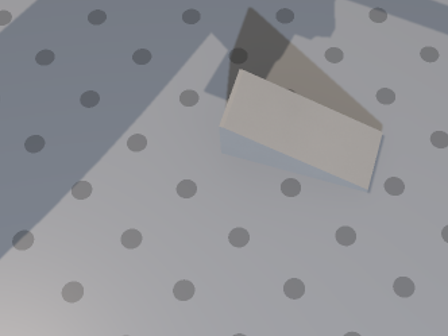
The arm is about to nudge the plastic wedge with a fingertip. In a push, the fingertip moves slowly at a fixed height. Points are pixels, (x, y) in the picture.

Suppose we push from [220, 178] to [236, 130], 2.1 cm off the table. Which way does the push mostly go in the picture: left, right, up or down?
up

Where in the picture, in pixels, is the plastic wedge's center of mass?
[283, 129]

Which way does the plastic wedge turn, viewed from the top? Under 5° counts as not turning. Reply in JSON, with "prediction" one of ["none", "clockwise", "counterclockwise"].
{"prediction": "clockwise"}
